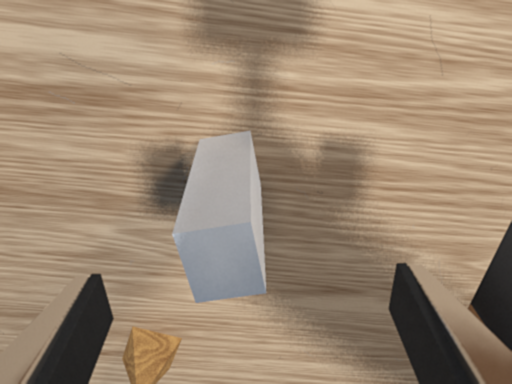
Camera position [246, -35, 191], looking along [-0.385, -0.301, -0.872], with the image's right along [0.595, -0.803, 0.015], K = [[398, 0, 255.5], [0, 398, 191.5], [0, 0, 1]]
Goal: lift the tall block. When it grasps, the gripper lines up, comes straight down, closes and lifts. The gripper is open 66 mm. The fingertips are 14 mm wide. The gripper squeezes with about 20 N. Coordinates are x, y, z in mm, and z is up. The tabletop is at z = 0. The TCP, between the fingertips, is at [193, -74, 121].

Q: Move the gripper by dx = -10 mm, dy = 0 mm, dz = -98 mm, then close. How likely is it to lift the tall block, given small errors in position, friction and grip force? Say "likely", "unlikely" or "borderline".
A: likely
